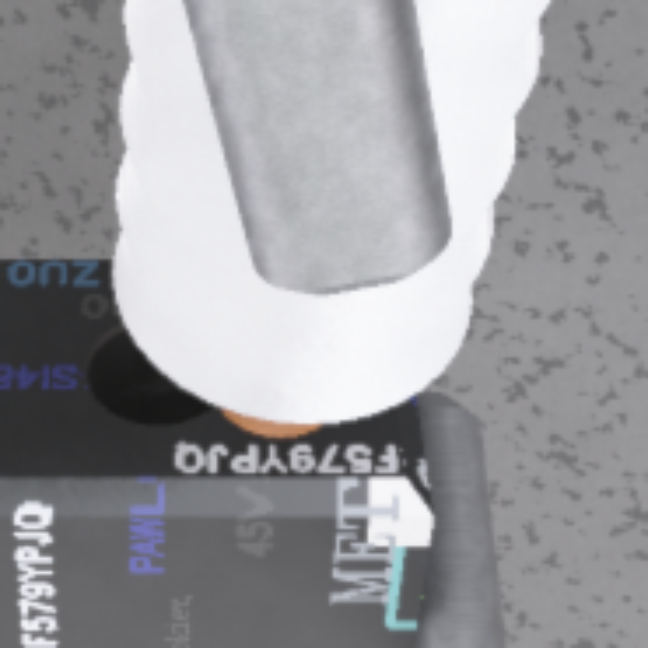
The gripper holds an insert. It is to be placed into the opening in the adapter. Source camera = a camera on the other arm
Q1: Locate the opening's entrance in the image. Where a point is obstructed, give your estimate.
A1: (158,369)

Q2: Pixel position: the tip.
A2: (276,382)

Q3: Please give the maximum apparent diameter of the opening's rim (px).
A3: 140 px

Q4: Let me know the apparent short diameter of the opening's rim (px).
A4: 100 px

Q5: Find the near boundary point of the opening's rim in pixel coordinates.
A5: (155,421)

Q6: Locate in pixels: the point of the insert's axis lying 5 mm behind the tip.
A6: (284,328)

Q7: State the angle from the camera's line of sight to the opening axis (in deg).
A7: 44 degrees

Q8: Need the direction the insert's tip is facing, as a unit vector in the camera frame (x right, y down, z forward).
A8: [-0.05, 0.65, 0.76]

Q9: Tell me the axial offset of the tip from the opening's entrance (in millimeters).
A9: 3.9 mm

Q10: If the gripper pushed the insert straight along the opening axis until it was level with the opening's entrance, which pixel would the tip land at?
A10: (273,428)

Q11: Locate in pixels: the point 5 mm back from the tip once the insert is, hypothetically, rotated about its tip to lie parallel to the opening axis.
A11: (279,319)

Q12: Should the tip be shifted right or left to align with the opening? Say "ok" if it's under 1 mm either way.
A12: left

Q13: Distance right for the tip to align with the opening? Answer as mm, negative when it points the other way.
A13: -6.9

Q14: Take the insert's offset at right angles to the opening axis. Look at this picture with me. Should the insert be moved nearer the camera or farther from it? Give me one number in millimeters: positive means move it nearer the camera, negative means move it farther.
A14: -4.5 mm

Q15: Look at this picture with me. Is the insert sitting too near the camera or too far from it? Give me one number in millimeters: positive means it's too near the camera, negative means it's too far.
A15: +4.5 mm

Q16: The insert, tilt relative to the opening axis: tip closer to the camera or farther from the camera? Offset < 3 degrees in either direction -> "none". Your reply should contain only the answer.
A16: farther

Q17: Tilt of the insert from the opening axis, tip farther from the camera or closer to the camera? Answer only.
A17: farther
